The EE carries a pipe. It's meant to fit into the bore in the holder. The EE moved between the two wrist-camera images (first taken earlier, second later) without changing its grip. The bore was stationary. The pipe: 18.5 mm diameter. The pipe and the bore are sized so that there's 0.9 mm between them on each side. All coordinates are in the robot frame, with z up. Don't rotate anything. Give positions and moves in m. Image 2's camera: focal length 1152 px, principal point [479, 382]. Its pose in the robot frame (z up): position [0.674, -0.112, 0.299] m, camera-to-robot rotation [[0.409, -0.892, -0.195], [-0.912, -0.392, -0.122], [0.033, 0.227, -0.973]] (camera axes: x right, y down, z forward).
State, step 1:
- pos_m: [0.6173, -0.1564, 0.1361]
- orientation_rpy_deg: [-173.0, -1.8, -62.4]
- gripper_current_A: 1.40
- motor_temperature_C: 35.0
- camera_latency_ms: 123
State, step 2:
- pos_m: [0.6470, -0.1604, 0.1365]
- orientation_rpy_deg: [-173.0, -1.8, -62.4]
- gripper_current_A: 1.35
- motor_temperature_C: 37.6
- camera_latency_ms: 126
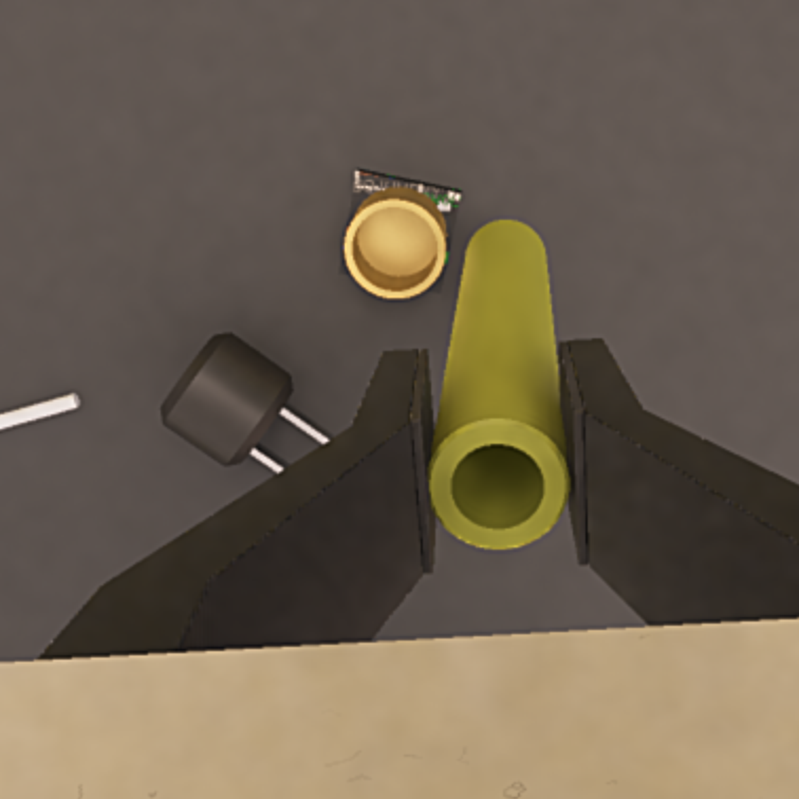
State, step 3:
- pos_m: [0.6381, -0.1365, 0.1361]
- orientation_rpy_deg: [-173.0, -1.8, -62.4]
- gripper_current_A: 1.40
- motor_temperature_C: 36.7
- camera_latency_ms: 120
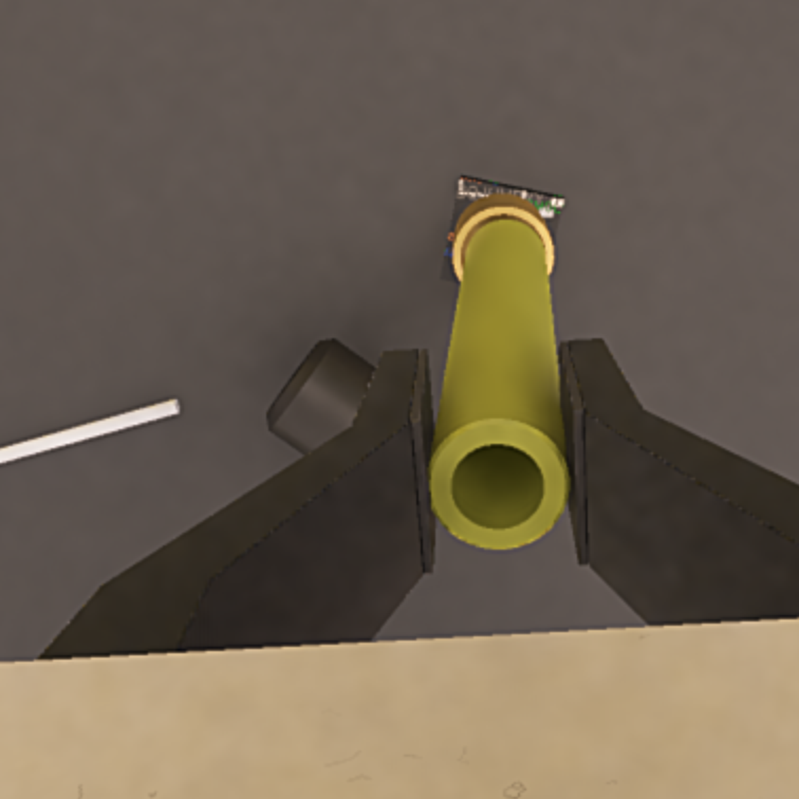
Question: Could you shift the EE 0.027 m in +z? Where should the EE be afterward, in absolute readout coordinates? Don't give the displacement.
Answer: [0.6381, -0.1365, 0.1631]

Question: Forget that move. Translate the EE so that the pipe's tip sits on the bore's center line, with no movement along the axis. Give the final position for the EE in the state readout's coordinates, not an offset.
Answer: [0.6371, -0.1365, 0.1360]

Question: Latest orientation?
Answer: [-173.0, -1.8, -62.4]

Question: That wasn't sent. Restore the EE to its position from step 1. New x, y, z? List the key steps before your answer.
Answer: Now at [0.6381, -0.1365, 0.1361]
Move by [-0.0208, -0.0199, 0.0000]
x: 0.6381 - 0.0208 = 0.6173
y: -0.1365 - 0.0199 = -0.1564
z: 0.1361 + 0.0000 = 0.1361
=> [0.6173, -0.1564, 0.1361]
